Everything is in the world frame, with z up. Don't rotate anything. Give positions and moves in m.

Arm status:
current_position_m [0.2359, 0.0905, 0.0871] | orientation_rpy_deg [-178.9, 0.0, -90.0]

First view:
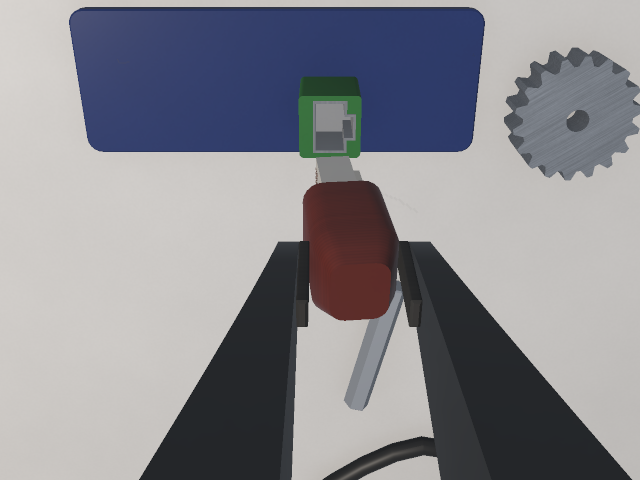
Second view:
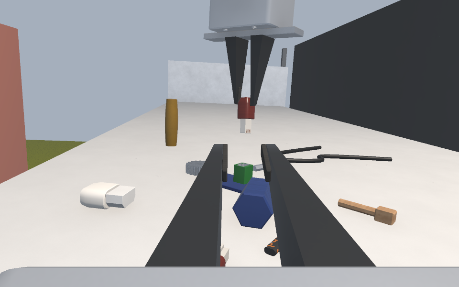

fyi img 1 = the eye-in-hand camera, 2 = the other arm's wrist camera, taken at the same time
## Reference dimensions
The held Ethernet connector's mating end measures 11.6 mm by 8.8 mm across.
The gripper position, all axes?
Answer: [0.2359, 0.0905, 0.0871]
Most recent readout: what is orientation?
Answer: [-178.9, 0.0, -90.0]
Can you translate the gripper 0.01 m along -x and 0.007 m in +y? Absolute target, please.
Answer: [0.2259, 0.0975, 0.0871]
